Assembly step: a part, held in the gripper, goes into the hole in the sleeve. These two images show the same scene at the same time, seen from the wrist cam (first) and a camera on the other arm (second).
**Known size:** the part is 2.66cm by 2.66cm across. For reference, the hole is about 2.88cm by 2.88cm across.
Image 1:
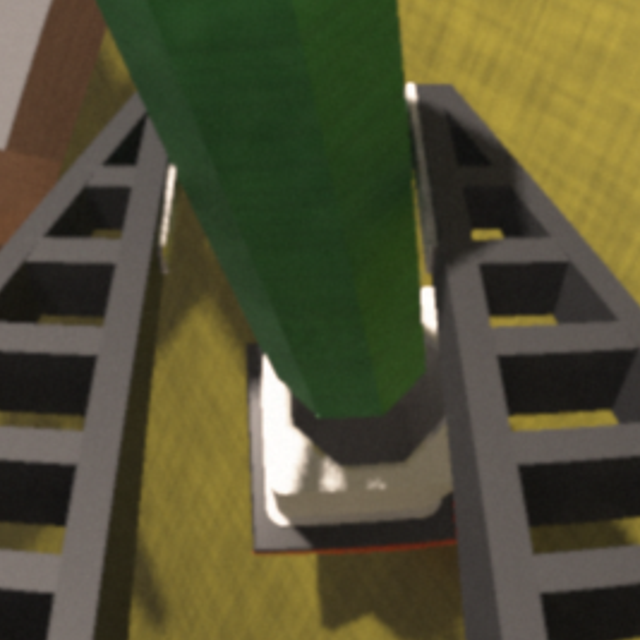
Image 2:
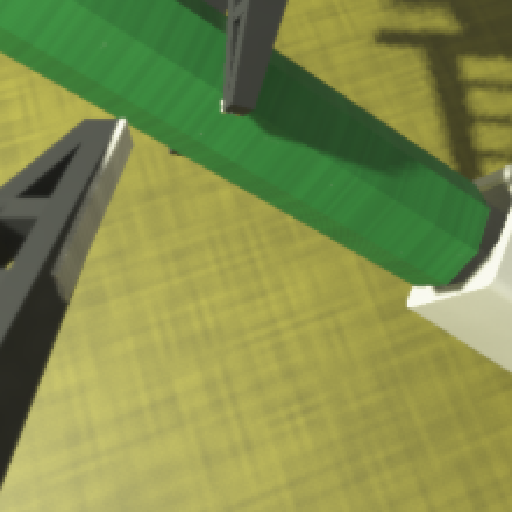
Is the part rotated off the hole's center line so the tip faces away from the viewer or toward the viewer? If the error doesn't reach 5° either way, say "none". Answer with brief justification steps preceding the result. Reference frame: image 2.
If it were straight, the part would be seen about 66° from end-on
It's seen about 56° from end-on
Its rear end leans 66 - 56 = 10° toward the viewer, so its tip points away from the viewer
Answer: Away
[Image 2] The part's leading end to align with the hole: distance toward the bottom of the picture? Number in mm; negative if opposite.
-3.9
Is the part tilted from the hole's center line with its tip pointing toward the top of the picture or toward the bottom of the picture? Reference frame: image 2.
Up
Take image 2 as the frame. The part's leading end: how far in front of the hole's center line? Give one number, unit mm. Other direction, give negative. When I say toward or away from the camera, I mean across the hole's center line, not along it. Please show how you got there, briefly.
Image 2: tip at (446, 235), hole at (470, 232)
Image 1: tip at (350, 346), hole at (367, 388)
Let g be the gap along the axis, d the offset away from image 2's camera, and s the offset downward in image 2
s ≈ 3.9 mm
In image 2 it looks 4.2 mm out along the axis: 0.91 g + 0.42 d = 4.2
In image 1 it looks -5.2 mm across the axis (right is positive): 0.99 d + 0.13 s = -5.2
Solving: g = 7.3 mm, d = -5.8 mm
Answer: +5.8
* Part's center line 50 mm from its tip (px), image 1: (315, 215)
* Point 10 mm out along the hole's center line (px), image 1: (371, 376)
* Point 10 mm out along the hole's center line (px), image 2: (439, 211)
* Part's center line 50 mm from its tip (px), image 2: (282, 133)
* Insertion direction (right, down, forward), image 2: [0.76, 0.55, 0.34]
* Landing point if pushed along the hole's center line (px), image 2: (469, 251)
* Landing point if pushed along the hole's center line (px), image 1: (348, 356)
